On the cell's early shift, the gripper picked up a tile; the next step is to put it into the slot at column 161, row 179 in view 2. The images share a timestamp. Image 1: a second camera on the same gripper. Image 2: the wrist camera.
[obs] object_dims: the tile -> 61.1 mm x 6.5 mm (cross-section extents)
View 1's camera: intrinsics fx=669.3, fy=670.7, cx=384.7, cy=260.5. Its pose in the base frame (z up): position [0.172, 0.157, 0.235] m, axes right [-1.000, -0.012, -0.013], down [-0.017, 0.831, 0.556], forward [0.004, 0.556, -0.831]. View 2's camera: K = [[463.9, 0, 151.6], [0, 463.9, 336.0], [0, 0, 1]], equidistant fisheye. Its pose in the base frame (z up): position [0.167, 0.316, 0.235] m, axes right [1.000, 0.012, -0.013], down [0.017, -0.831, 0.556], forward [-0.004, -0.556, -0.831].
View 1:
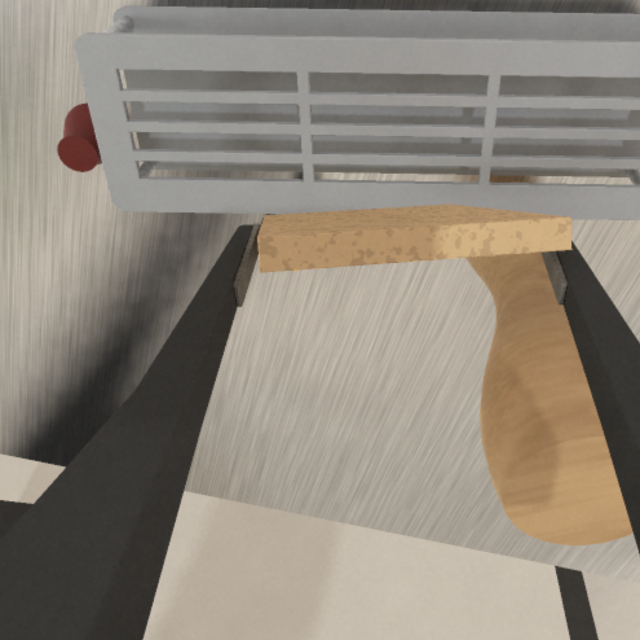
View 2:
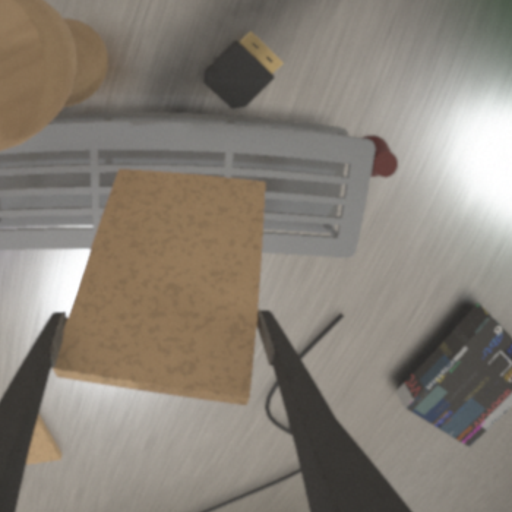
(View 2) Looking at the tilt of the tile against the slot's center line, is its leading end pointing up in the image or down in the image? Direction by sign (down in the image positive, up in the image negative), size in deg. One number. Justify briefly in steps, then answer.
Leading end at (191, 179)
50 mm back along its center line: (172, 273)
If it were straight, that would be at (201, 218)
The difference has a component of 62.4 px down in the image
At about 2.75 px/mm, that's 62.4 / 2.75 = 22.7 mm
Its back end leans asin(22.7 / 50) = 27° that way, so its leading end points up in the image
So: -27

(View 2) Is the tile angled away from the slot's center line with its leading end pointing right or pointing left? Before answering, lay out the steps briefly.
Leading end at (191, 179)
50 mm back along its center line: (172, 273)
If it were straight, that would be at (201, 218)
The difference has a component of 26.1 px left
At about 2.99 px/mm, that's 26.1 / 2.99 = 8.7 mm
Its back end leans asin(8.7 / 50) = 10° that way, so its leading end points right
So: right

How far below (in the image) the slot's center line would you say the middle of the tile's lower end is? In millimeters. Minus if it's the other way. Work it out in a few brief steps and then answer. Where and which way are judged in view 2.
Leading end at (191, 179), slot at (161, 179)
Gap along the axis ≈ 36.3 mm
Pushed straight in, it lands at (186, 161)
Its miss has a component of 18.9 px up in the image
Scale that way ≈ 1.94 px/mm
Offset = 18.9 / 1.94 = 9.7 mm
So: -9.7

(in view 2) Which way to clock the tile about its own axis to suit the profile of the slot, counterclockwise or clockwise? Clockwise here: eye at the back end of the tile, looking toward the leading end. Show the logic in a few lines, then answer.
Across its leading end, its midline runs from (120, 174) to (264, 187)
Matched to the slot, that would run from (119, 172) to (264, 189)
So it's rolled about 2° counterclockwise
So: clockwise
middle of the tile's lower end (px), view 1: (359, 219)
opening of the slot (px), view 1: (397, 146)
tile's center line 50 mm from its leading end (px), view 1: (384, 229)
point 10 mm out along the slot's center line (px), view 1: (397, 158)
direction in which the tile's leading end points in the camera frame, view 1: [-0.16, -0.11, 0.98]
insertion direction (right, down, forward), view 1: [0.01, -0.56, 0.83]
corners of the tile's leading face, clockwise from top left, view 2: (119, 168), (265, 181), (263, 193), (120, 179)
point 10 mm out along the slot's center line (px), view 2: (161, 185)
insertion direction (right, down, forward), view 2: [0.01, -0.56, 0.83]
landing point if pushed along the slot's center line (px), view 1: (363, 170)

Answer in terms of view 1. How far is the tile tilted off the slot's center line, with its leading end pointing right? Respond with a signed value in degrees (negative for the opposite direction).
-9

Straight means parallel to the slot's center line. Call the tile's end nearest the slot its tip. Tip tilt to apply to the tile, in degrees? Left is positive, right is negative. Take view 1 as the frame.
-9°

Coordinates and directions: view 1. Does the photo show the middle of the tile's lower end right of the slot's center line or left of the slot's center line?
left

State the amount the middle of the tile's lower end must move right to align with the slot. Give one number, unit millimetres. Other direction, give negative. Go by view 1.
11.9
